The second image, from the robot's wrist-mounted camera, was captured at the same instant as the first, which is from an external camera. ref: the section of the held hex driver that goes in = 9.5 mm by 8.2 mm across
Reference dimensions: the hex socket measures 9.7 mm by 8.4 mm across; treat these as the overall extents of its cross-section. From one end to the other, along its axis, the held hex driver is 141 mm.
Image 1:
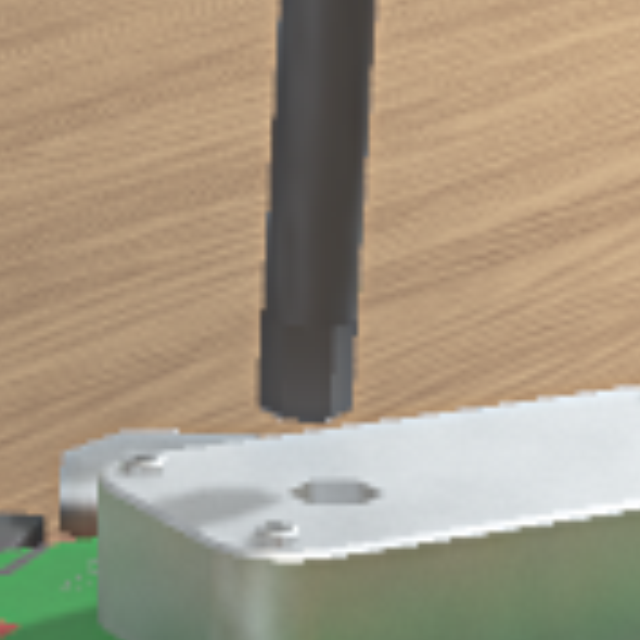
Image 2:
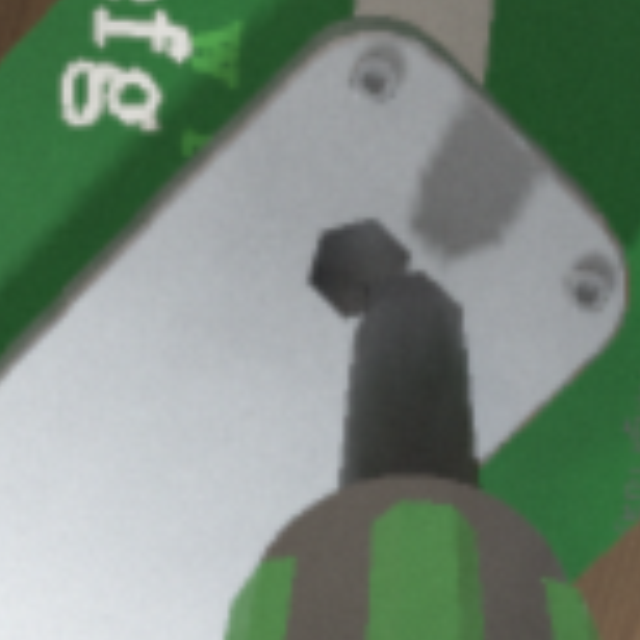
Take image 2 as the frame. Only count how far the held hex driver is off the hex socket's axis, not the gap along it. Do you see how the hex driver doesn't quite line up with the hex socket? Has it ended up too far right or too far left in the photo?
It's ended up too far right.
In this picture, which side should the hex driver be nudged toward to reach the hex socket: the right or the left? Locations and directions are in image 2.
It should be nudged toward the left.
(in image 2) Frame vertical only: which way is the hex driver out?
Toward the bottom
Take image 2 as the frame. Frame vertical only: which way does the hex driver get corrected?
Toward the top
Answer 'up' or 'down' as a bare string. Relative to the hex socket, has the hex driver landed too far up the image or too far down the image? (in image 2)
down
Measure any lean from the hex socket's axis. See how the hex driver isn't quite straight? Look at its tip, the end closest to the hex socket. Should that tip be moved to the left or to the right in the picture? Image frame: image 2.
Left
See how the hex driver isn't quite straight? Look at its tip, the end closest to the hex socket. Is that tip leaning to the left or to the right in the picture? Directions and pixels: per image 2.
Right
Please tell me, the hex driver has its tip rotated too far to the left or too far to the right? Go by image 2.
Too far to the right.
